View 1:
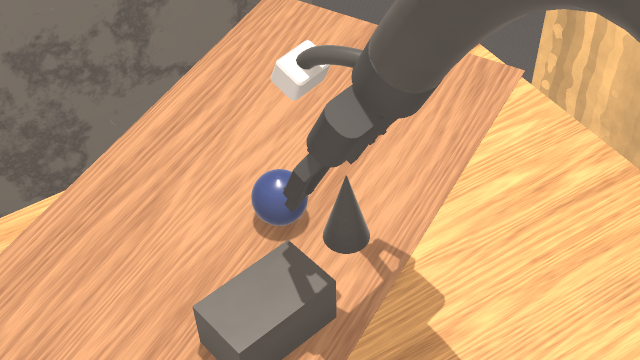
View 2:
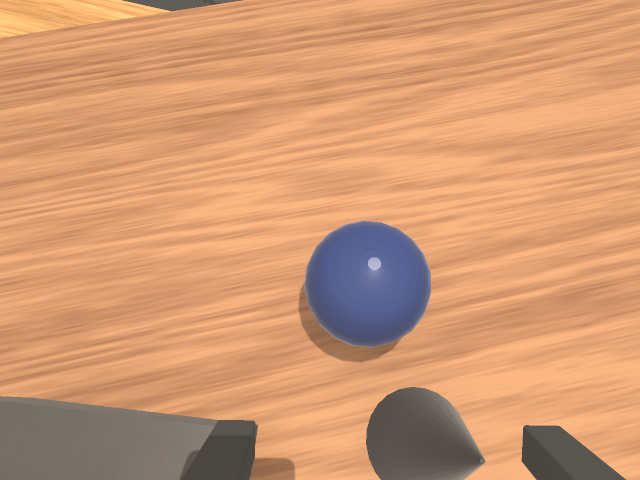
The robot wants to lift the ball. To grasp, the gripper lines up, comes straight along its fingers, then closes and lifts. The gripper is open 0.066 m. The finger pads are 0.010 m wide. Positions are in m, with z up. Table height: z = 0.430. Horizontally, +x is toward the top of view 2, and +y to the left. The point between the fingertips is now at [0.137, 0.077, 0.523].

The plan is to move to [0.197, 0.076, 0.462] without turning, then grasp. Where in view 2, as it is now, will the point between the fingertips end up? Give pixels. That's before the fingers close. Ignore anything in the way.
[361, 278]

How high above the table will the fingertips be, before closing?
0.032 m

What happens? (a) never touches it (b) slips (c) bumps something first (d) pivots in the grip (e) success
e

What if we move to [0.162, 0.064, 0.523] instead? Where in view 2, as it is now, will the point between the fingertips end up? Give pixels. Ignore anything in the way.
[430, 341]

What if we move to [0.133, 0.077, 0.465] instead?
[365, 445]

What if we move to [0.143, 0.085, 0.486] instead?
[347, 415]

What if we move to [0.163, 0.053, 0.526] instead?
[473, 335]
